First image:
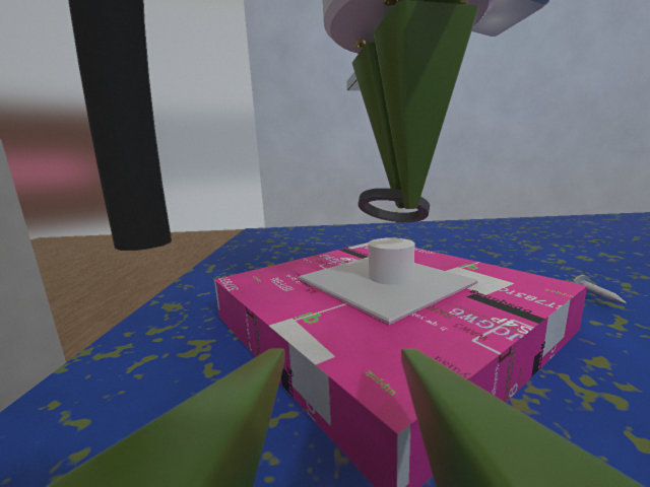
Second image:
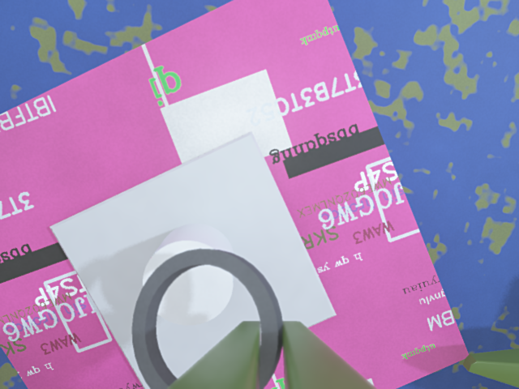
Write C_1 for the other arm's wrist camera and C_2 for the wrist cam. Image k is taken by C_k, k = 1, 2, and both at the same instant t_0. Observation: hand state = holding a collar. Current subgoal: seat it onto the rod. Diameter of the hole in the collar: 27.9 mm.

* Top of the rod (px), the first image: (391, 243)
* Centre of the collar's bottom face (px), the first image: (392, 211)
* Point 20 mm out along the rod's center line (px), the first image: (391, 206)
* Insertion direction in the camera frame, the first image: [0.04, 0.97, 0.25]
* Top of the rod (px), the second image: (188, 283)
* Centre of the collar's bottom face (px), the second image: (209, 327)
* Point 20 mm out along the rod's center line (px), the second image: (175, 319)
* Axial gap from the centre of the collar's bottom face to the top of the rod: 18.5 mm
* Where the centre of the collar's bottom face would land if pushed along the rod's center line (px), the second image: (215, 292)
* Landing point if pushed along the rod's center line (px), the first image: (391, 246)
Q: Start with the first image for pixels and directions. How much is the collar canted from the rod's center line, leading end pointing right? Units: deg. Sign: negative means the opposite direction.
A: -9
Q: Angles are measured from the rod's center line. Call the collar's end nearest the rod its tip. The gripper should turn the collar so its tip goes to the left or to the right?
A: So the tip goes to the right.
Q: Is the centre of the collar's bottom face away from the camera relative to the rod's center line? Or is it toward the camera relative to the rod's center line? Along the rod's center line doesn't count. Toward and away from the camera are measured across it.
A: Toward
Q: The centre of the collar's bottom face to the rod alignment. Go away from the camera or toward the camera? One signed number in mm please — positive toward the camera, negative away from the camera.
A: -7.7
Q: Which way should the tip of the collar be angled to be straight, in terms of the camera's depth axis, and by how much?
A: Away from the camera, 28°
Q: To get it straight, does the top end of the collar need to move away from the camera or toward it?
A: Toward
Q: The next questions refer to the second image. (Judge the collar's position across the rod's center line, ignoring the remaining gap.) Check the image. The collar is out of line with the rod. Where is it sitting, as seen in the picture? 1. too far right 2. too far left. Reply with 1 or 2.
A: 1
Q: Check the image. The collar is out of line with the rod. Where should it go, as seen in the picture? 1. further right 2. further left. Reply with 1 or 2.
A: 2
